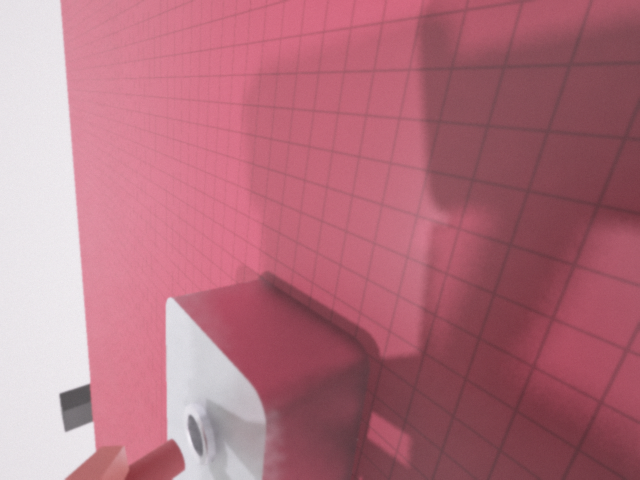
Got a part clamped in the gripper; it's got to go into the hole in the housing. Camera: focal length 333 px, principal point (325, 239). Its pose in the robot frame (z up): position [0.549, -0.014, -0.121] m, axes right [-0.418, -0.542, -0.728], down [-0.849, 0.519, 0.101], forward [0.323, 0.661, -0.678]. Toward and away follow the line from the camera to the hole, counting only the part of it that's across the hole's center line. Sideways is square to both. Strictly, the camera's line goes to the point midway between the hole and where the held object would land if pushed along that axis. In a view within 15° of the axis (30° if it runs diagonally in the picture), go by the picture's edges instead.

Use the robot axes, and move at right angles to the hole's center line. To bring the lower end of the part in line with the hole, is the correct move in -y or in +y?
+y

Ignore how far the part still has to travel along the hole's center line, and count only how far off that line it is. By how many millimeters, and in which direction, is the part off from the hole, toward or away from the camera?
2.9 mm toward the camera

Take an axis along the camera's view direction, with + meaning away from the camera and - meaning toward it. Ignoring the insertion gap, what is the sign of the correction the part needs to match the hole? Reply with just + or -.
+

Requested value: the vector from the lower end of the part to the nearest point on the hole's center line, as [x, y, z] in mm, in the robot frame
[2.2, 2.9, 0.0]

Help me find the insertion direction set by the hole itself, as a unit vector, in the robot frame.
[0.00, 0.00, -1.00]

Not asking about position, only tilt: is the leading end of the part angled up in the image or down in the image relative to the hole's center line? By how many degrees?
8° up

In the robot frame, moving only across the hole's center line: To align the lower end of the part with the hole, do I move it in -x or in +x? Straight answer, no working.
+x

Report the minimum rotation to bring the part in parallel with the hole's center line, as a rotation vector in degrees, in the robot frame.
[-2, 8, 0]
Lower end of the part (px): (177, 454)
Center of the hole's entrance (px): (194, 435)
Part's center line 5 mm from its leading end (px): (156, 468)
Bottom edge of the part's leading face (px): (184, 470)
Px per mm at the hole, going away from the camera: 1.2
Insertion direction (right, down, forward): [0.73, -0.10, 0.68]
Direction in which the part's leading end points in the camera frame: [0.64, -0.19, 0.74]
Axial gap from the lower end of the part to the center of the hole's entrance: 5.7 mm
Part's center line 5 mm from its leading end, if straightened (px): (155, 465)
